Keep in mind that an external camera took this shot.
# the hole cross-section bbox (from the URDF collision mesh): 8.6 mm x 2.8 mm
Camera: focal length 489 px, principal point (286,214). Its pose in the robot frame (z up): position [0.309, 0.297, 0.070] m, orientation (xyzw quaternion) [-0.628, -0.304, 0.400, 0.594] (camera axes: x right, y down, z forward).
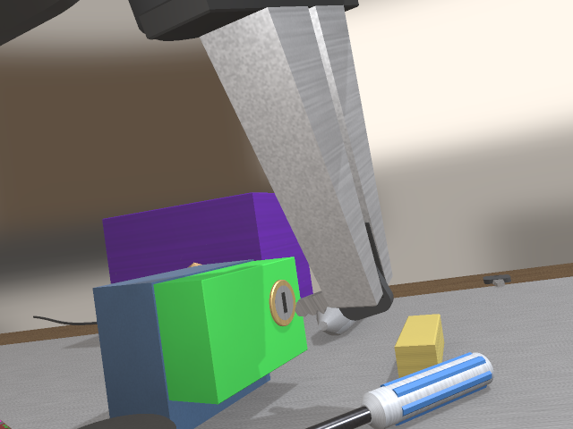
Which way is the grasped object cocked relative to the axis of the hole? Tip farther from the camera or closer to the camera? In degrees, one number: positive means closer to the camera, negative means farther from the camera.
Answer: -7.9

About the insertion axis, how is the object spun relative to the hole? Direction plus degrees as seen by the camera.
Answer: CCW 18.6°

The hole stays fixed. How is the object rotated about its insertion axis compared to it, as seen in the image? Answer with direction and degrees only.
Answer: counterclockwise 18.6 degrees

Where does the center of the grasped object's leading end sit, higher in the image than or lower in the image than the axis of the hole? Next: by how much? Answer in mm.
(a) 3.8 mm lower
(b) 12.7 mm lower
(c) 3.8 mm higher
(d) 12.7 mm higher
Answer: a

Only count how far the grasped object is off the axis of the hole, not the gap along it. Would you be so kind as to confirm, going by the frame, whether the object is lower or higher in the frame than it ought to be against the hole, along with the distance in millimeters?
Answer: Lower, 3.8 mm

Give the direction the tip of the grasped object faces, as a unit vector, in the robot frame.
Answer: [-0.88, -0.39, -0.26]

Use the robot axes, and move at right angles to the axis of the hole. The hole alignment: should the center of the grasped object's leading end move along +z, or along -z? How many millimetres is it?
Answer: 2.6 mm +z

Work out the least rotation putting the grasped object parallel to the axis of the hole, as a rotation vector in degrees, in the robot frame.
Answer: [-7, 13, 5]

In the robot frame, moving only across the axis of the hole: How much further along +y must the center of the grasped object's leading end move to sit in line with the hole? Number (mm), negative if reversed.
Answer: 6.1

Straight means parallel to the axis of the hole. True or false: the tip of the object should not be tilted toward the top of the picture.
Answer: False

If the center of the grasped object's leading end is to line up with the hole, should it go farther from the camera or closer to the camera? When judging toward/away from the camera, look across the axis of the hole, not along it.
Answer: farther

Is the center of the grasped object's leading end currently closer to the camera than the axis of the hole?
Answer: yes
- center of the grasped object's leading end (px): (297,311)
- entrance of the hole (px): (284,302)
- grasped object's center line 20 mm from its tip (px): (338,297)
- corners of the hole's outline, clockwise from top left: (281,293), (284,291), (287,312), (284,313)
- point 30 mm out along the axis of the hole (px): (350,299)
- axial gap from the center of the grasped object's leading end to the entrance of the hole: 10.0 mm
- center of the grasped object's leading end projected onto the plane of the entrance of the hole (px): (276,312)
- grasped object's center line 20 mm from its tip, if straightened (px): (343,309)
